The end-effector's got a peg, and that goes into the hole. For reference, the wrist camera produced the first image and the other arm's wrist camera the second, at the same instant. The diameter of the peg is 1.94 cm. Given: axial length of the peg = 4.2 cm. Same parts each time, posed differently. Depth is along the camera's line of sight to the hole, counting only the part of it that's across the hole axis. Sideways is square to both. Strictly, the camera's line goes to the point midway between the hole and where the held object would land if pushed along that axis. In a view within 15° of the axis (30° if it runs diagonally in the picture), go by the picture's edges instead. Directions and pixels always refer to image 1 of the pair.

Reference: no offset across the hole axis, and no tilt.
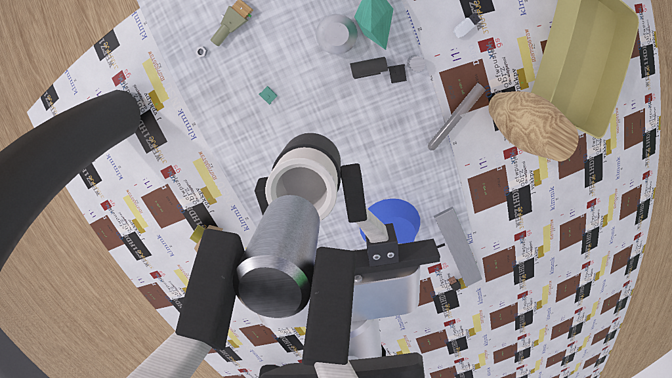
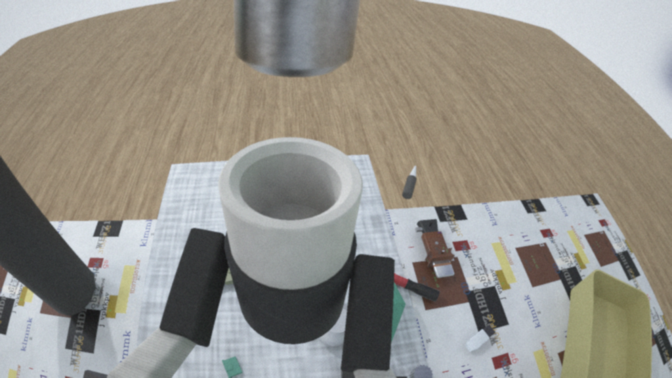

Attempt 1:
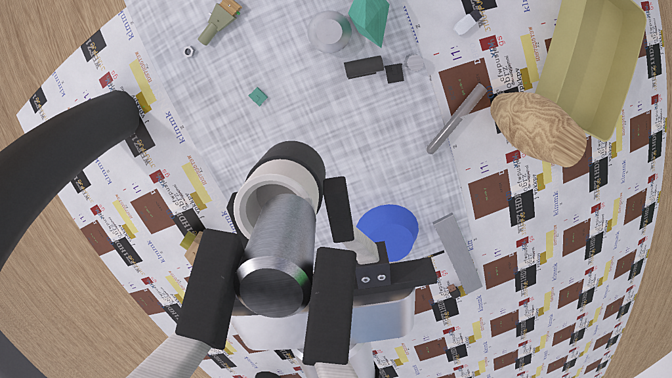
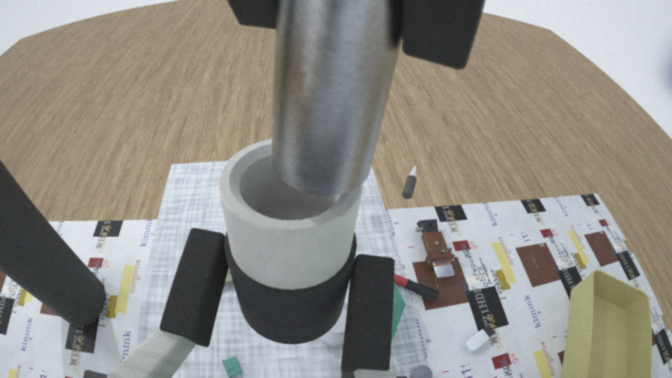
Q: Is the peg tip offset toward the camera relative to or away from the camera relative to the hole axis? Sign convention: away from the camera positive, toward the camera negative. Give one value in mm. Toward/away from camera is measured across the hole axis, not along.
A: -3
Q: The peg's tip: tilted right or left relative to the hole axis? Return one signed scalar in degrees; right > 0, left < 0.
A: -3
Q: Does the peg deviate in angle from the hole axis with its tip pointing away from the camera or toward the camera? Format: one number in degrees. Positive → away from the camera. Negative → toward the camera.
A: 0

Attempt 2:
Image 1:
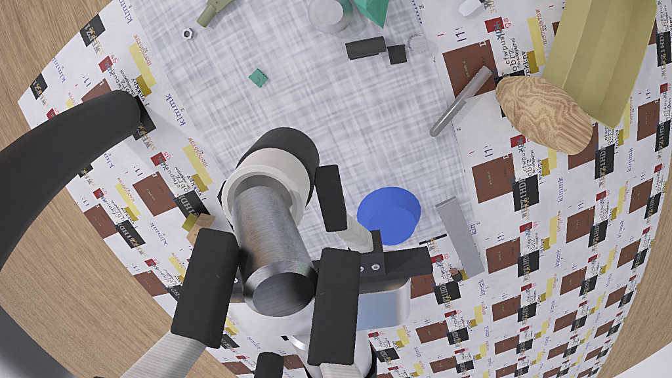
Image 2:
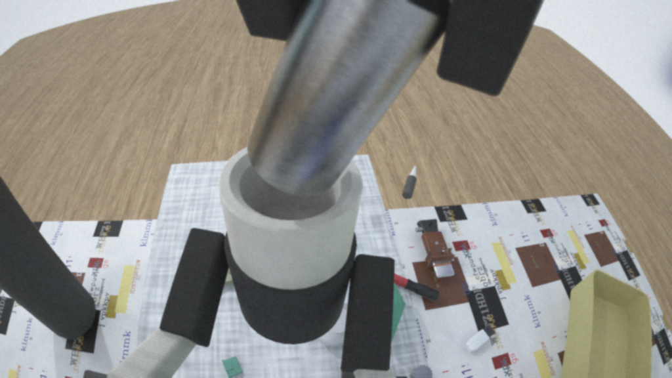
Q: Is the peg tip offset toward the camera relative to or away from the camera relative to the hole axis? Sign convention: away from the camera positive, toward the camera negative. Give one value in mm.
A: 0
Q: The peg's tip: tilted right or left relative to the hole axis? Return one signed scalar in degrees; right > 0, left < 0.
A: -21

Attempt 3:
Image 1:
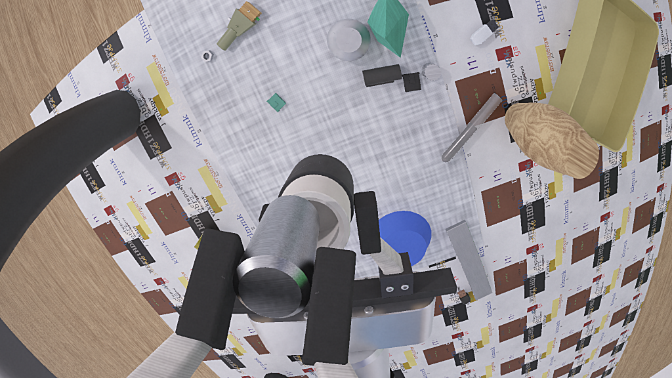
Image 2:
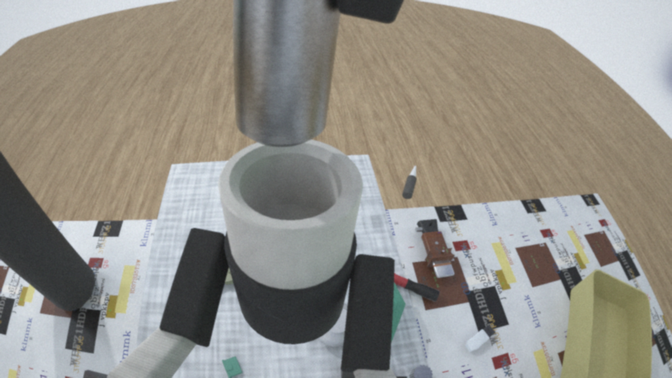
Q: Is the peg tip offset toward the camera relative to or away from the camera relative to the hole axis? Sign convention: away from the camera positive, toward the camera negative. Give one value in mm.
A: -5
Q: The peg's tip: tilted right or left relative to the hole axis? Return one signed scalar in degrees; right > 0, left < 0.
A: -2
